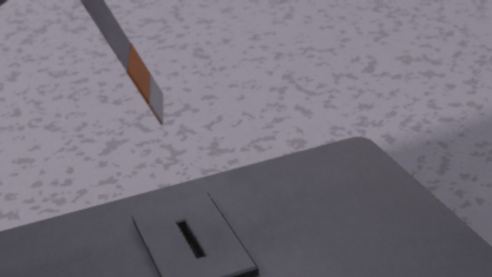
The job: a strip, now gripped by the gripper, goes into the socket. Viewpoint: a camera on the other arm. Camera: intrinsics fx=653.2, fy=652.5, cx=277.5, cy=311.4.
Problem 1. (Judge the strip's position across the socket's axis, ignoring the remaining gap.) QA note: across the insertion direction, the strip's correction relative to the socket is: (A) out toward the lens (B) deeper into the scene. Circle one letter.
A

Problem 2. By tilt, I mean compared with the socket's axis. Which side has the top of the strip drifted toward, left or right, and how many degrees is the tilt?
Left, 22°

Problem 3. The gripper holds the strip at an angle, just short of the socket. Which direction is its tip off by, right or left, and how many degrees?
Right, 22 degrees

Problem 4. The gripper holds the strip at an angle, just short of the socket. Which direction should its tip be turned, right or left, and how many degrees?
Left, 22 degrees

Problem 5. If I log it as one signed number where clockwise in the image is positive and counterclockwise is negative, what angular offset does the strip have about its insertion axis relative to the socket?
17°

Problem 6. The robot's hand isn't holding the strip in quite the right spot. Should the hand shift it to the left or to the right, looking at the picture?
It should shift it to the right.

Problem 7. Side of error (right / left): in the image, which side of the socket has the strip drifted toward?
Left
